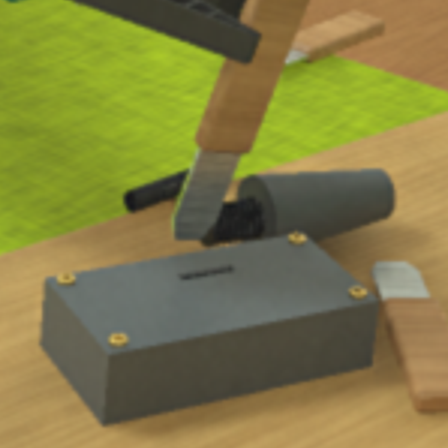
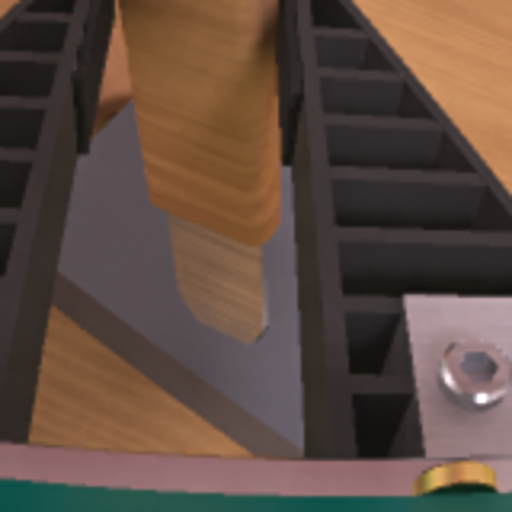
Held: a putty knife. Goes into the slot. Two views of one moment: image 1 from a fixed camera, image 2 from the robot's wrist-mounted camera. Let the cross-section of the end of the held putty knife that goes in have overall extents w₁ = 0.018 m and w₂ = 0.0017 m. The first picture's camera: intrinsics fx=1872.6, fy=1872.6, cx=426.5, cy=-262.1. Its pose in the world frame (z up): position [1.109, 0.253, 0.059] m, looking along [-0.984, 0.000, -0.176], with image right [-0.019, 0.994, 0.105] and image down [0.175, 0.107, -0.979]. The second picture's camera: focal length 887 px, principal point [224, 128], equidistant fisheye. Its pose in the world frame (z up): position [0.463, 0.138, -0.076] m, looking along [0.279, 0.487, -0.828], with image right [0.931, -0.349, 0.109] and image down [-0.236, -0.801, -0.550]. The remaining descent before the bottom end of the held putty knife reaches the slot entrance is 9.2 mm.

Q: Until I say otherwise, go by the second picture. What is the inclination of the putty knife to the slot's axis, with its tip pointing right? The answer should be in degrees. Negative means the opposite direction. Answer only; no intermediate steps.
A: 12.0
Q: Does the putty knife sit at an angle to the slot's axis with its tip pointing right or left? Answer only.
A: Right
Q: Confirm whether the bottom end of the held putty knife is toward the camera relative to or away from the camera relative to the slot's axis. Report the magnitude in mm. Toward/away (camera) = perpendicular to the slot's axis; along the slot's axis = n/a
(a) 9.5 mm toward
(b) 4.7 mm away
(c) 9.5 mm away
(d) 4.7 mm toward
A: a
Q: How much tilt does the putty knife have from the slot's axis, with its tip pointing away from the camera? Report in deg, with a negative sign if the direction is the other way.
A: -10.0
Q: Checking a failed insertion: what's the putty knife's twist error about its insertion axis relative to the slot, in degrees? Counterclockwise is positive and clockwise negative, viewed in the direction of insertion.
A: 4.9°
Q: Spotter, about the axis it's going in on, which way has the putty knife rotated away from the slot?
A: Counterclockwise
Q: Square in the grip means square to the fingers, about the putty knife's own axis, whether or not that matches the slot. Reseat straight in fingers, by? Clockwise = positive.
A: -29.6°
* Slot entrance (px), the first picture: [207, 272]
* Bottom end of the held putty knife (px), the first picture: [186, 239]
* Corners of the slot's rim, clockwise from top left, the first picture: [179, 275], [230, 266], [234, 269], [183, 279]
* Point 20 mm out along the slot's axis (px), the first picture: [212, 218]
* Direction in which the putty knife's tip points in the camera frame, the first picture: [-0.36, 0.93, 0.10]
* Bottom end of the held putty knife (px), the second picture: [224, 331]
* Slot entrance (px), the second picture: [223, 303]
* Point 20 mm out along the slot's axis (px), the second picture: [235, 263]
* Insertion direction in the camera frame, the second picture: [-0.11, 0.55, 0.83]
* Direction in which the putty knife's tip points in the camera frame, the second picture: [0.05, 0.72, 0.69]
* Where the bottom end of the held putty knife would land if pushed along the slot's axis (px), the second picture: [219, 347]
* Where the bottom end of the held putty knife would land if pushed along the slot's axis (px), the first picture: [183, 264]
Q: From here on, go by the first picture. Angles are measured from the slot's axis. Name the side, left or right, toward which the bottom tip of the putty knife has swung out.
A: left
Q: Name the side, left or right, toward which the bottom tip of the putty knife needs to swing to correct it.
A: right
